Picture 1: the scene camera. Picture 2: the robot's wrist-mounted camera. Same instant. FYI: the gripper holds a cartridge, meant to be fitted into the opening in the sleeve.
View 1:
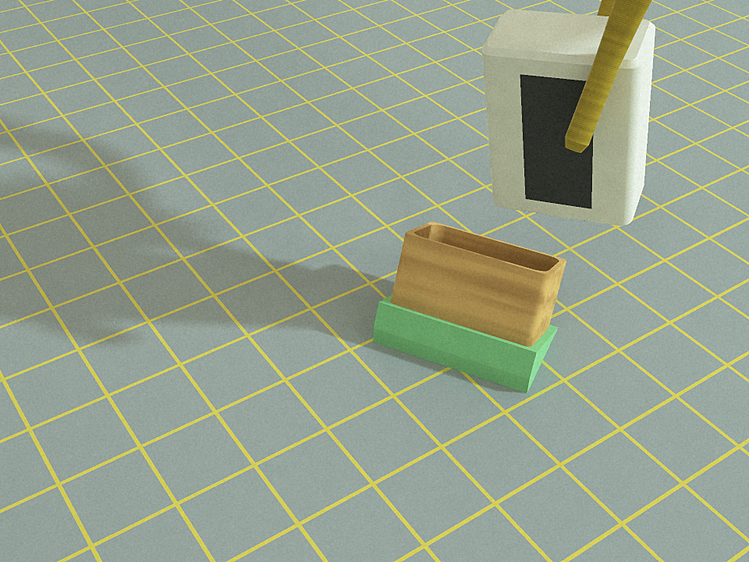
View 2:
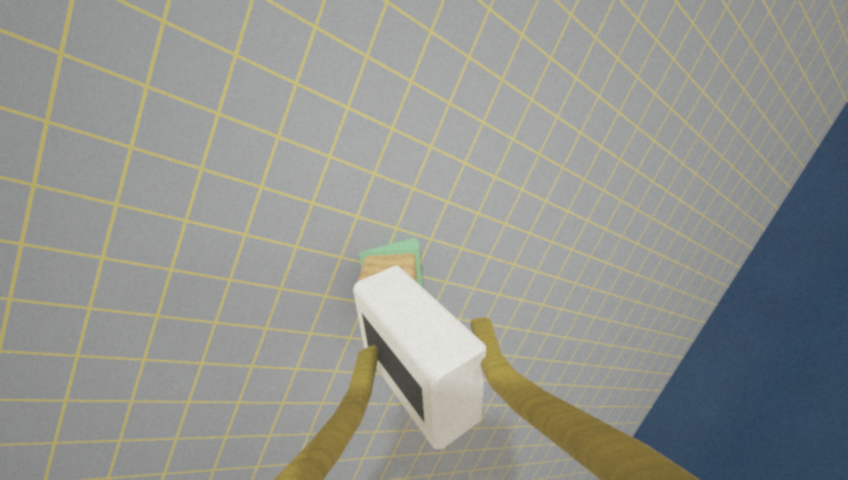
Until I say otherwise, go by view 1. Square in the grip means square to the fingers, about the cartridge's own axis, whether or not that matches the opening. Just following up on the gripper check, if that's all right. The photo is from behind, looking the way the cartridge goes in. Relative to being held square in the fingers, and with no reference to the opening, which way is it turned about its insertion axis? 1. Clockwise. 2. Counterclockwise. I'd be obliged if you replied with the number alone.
1
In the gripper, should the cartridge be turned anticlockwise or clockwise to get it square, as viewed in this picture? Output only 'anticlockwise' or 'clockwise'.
anticlockwise
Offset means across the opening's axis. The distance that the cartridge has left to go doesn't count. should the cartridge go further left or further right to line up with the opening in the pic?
further left
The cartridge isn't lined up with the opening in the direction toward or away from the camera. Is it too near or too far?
Too near
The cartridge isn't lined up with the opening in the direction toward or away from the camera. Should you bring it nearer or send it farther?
Farther
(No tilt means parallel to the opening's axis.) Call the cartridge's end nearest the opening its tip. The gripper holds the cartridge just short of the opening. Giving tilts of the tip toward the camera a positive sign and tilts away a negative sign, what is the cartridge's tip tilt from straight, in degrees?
-33°
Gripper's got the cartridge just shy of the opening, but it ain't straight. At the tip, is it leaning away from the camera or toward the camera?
Away
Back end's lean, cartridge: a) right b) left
b
